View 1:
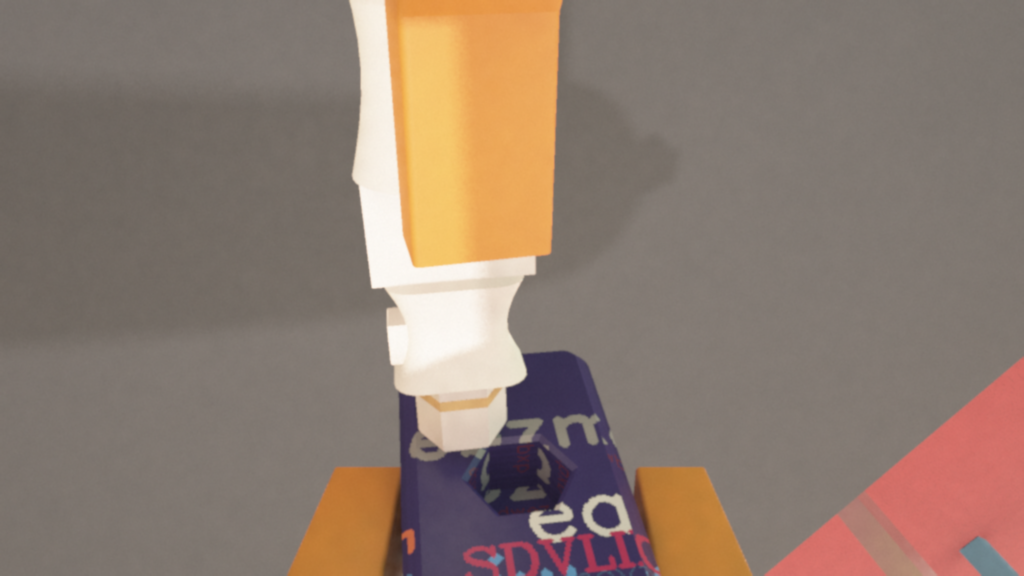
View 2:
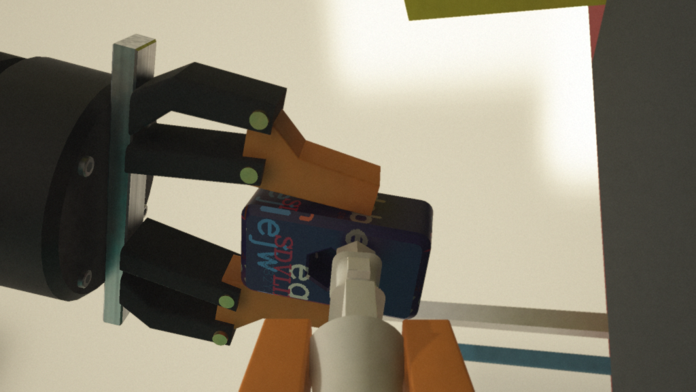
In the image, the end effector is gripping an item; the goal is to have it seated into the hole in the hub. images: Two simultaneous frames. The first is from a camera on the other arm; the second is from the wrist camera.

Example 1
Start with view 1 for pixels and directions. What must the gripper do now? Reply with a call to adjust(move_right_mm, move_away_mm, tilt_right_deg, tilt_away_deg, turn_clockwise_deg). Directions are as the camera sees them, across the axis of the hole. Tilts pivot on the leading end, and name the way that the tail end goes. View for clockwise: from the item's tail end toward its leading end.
adjust(7.2, -6.0, 2, -10, 1)
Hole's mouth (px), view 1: [520, 472]
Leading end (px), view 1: [463, 428]
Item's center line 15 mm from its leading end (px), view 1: [456, 325]
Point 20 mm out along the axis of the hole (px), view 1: [523, 346]
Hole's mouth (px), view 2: [328, 269]
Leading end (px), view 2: [354, 258]
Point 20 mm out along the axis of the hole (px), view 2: [311, 318]
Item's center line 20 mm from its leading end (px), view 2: [355, 308]
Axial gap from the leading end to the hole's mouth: 2.0 mm
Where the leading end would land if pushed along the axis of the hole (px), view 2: [356, 254]
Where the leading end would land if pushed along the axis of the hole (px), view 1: [463, 438]
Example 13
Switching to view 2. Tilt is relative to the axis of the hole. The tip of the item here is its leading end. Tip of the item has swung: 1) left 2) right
1
